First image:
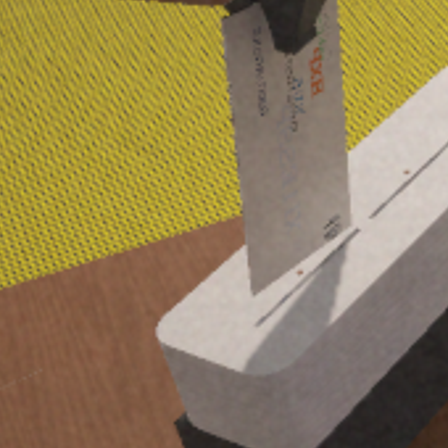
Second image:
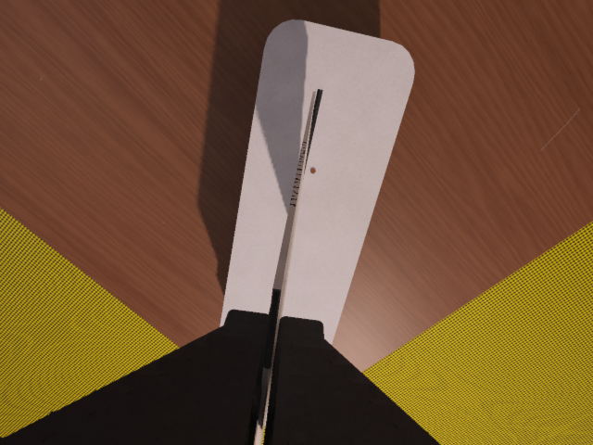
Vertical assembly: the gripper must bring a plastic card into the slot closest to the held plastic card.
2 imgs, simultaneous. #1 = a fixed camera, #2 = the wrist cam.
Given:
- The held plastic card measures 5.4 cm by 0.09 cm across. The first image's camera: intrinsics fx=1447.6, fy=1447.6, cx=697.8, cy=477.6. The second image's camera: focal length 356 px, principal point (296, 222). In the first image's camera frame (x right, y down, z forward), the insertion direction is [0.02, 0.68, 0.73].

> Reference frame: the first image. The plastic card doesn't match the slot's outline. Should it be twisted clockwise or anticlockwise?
clockwise
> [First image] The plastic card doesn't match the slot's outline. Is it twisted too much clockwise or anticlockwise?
anticlockwise
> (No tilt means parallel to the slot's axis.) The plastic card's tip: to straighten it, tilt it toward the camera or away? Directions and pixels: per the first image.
Away, by 7°.
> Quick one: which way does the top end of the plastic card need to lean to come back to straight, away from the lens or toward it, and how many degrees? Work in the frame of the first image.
Toward the lens, 7°
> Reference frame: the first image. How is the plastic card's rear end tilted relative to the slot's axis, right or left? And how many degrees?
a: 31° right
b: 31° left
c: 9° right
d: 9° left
c
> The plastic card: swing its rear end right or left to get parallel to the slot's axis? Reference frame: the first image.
left
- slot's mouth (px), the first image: (309, 275)
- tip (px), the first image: (303, 259)
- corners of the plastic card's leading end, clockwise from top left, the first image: (254, 294), (347, 227), (349, 227), (256, 295)
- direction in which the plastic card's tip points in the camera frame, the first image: [-0.09, 0.80, 0.60]
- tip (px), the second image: (302, 172)
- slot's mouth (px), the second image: (302, 168)
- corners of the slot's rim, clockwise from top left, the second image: (317, 90), (322, 91), (290, 235), (285, 234)
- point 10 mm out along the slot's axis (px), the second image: (302, 175)
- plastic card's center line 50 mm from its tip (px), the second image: (286, 265)
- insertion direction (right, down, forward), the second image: [0.03, -0.37, 0.93]
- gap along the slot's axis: 6.9 mm
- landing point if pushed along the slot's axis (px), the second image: (303, 167)
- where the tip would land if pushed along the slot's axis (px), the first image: (308, 276)
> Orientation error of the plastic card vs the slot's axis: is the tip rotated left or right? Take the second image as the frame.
right
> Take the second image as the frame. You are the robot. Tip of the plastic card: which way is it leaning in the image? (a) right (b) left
a
